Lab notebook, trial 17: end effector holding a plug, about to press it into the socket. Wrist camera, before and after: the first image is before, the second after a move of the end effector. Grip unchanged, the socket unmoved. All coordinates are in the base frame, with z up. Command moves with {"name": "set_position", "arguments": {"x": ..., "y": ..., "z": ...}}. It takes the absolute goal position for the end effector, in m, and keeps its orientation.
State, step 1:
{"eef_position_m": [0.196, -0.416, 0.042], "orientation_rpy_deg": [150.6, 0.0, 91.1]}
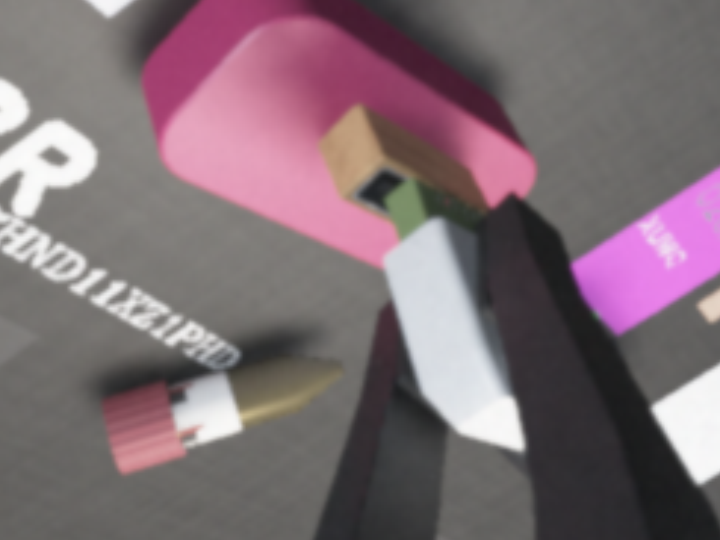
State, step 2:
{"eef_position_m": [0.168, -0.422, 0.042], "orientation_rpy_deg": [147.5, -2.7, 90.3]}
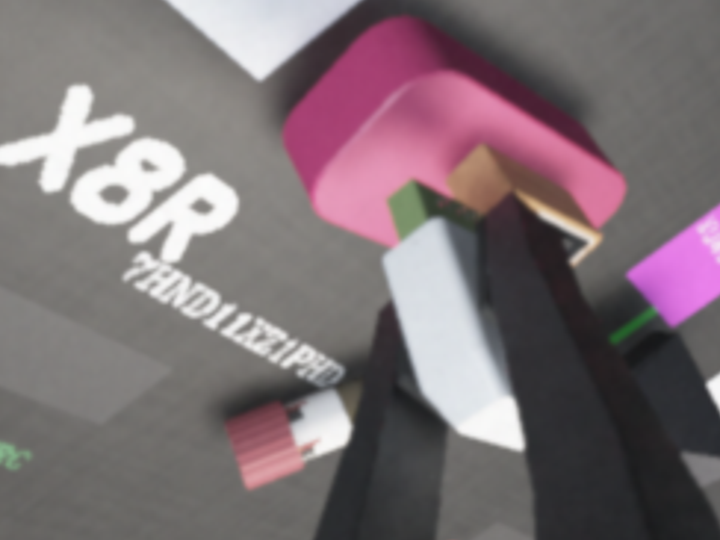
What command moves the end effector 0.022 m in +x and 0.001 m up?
{"name": "set_position", "arguments": {"x": 0.190, "y": -0.422, "z": 0.043}}

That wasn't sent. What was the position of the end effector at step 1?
[0.196, -0.416, 0.042]
